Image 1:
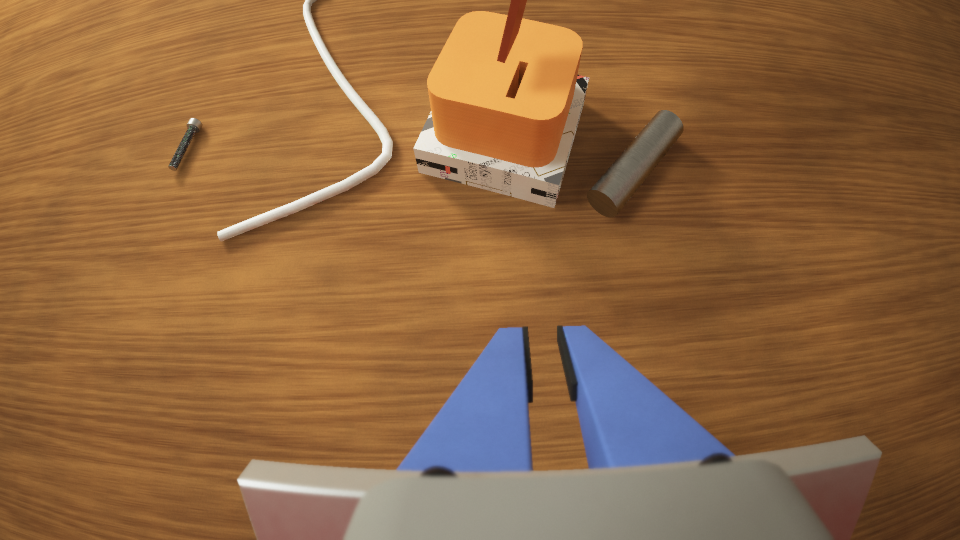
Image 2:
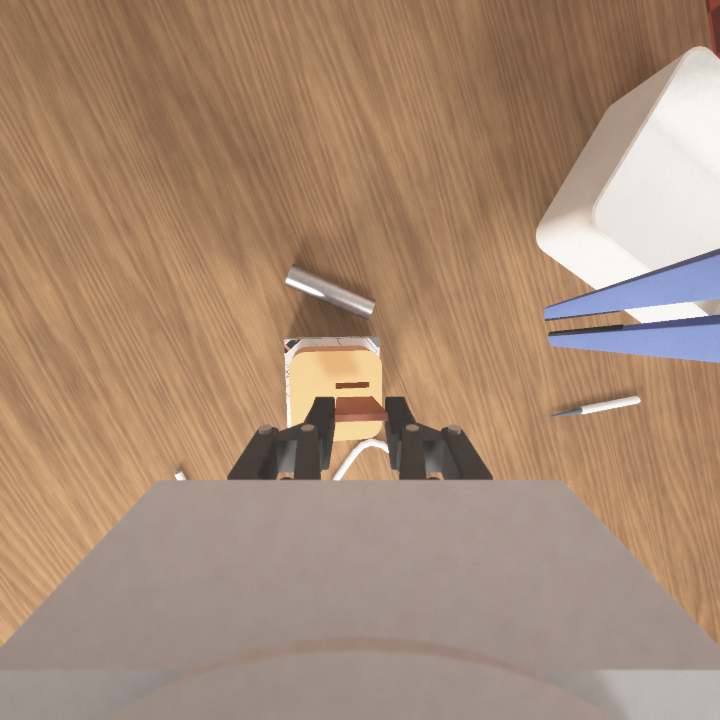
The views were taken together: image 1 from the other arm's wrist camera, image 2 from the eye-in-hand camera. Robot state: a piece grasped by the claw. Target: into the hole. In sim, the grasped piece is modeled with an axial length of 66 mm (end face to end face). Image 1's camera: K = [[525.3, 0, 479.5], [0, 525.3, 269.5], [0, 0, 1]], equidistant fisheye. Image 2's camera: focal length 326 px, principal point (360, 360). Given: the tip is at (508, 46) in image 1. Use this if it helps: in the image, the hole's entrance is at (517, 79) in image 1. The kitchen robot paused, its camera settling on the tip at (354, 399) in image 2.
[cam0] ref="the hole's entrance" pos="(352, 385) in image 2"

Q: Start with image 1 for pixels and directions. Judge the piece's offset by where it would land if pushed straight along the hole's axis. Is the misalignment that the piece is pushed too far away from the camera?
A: Yes
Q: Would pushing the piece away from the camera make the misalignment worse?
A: Yes
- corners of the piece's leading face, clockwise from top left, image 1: (511, 30), (518, 32), (504, 63), (496, 61)
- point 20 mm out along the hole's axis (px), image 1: (519, 46)
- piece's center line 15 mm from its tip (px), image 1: (514, 18)
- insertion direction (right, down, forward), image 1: [0.02, 0.38, 0.92]
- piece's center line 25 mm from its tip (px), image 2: (356, 404)
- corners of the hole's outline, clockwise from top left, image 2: (335, 383), (369, 381), (369, 387), (335, 389)
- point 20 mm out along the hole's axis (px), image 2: (356, 392)
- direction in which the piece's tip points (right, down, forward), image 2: [-0.06, 0.01, 1.00]
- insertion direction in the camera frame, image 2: [-0.14, -0.14, 0.98]
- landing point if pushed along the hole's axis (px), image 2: (351, 392)
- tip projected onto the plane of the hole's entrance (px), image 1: (507, 75)
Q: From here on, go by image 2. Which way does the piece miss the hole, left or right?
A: left
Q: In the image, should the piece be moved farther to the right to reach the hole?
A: Yes
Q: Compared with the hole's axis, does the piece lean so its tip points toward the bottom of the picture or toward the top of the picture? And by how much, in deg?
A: 8° down
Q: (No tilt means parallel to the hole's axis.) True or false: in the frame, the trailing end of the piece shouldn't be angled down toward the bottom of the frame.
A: False
